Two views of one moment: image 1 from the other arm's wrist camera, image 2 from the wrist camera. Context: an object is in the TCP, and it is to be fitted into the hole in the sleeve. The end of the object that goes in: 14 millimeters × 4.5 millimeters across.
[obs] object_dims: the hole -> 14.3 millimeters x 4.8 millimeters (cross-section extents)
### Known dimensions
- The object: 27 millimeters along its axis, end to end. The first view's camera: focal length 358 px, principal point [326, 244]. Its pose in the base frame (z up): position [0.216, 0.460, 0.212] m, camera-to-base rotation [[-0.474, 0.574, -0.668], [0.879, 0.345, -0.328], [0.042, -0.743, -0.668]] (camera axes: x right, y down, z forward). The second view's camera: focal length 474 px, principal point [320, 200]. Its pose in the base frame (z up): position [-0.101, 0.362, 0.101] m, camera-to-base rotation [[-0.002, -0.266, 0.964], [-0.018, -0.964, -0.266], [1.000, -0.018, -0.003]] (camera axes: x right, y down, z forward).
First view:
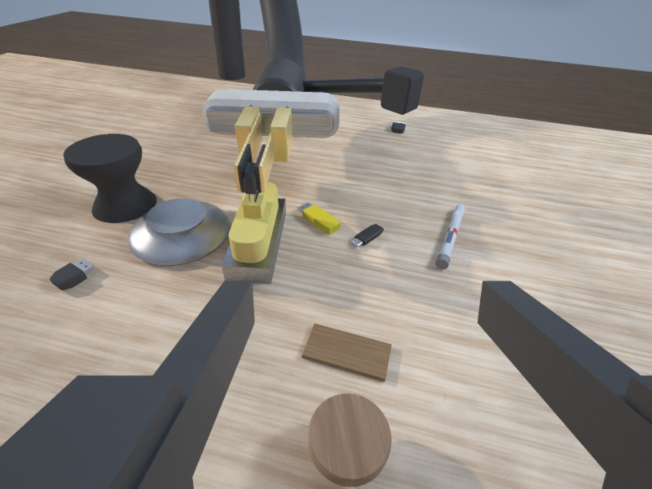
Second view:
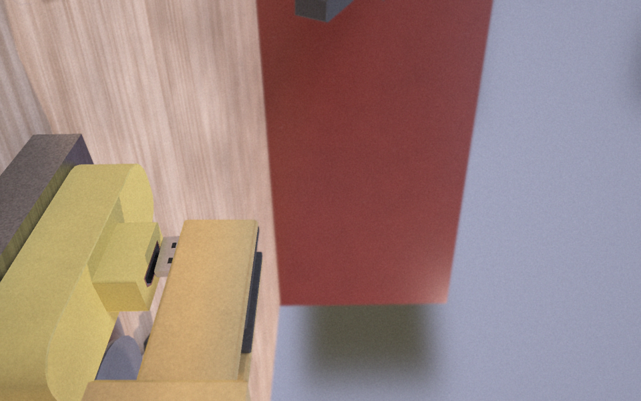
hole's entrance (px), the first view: [254, 196]
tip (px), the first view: [252, 197]
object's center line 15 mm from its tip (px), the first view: [251, 180]
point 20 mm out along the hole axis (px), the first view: [251, 174]
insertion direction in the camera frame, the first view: [-0.04, 0.74, 0.67]
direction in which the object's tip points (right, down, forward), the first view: [-0.08, 0.72, 0.69]
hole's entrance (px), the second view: [153, 265]
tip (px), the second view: [160, 258]
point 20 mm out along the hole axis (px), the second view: [218, 264]
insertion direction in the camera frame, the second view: [-1.00, 0.02, 0.00]
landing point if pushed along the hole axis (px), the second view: [155, 258]
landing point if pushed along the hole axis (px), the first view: [253, 198]

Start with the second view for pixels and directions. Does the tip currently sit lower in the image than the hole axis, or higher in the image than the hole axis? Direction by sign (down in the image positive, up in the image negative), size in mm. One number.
-2.0

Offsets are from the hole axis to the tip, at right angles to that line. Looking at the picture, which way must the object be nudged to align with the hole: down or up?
Down

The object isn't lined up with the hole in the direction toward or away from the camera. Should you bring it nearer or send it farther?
Nearer

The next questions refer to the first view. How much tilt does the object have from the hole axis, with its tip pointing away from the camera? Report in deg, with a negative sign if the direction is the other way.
3

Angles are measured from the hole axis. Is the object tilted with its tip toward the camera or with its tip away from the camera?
It's tilted 3° with its tip away from the camera.
